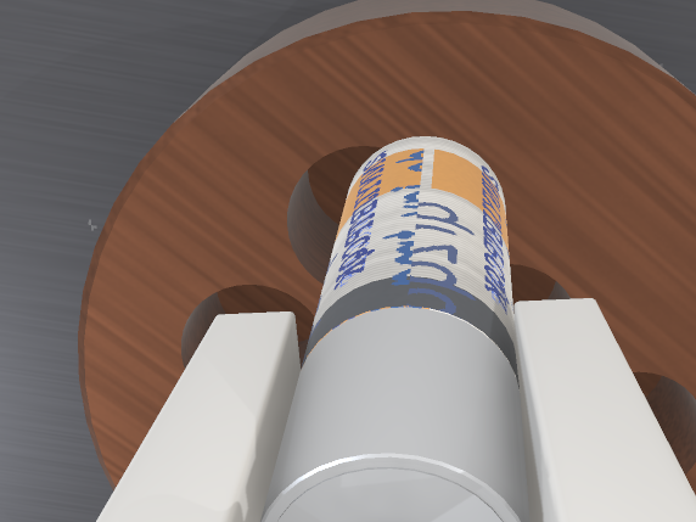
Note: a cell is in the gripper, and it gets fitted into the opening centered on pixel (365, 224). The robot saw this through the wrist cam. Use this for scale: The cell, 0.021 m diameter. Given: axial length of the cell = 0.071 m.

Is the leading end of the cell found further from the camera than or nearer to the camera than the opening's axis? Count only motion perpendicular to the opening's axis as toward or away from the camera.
Nearer
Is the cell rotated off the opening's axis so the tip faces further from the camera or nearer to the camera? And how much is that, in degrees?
Nearer, 5.8°
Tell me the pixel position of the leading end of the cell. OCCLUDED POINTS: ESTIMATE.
(425, 212)
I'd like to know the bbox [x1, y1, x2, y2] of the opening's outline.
[287, 146, 443, 297]
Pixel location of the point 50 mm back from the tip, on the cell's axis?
(406, 423)
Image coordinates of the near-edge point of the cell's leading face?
(434, 135)
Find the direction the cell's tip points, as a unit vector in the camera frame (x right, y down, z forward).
[0.06, -0.51, 0.86]
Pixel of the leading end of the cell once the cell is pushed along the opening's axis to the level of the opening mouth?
(425, 172)
